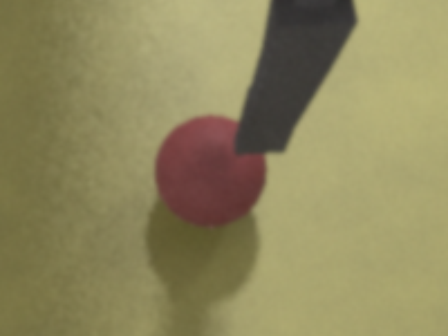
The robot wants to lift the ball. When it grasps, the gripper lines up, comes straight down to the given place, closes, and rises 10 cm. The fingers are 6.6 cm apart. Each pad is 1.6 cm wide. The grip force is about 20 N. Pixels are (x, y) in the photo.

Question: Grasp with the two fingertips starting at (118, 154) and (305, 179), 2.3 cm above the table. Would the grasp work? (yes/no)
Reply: yes
